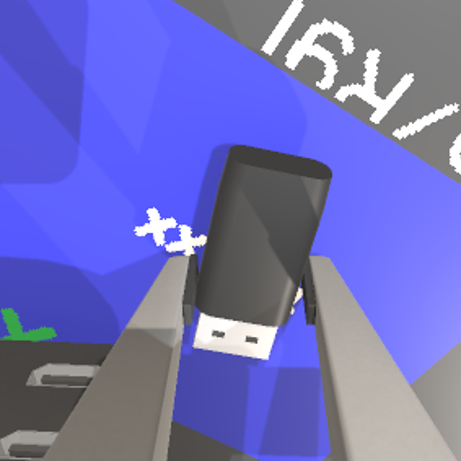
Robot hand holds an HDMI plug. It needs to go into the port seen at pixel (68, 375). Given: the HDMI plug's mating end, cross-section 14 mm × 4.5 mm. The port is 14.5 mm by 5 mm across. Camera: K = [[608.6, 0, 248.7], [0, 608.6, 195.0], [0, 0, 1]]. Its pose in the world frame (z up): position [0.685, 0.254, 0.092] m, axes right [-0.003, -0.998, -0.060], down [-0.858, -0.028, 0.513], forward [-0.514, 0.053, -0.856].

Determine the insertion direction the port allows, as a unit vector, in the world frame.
[-1.00, 0.00, 0.00]
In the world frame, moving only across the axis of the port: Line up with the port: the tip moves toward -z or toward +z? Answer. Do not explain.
+z
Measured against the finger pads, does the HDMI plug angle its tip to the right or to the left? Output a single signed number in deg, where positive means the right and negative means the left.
-12.7
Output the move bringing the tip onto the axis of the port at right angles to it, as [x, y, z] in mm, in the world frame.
[0.0, 31.9, 0.8]
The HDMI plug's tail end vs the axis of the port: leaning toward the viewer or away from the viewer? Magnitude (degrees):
Away, 0.1°
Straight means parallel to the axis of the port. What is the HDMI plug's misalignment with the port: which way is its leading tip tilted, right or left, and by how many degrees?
Left, 13.3 degrees
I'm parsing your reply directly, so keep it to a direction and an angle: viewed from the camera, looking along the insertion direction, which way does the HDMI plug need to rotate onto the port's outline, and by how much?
clockwise 3.4°
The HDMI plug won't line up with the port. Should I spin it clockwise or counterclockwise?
Spin it 3.4° clockwise.
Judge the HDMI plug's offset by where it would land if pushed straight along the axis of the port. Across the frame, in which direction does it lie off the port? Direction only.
right
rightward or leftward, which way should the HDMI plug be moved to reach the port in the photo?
leftward
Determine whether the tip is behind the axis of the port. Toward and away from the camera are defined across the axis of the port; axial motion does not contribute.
No
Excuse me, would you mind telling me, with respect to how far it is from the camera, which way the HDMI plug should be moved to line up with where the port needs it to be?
Farther from the camera
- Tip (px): (230, 346)
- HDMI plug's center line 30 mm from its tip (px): (268, 209)
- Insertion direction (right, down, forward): [0.00, 0.86, 0.51]
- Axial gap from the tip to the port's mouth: 8.9 mm
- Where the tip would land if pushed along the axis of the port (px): (231, 379)
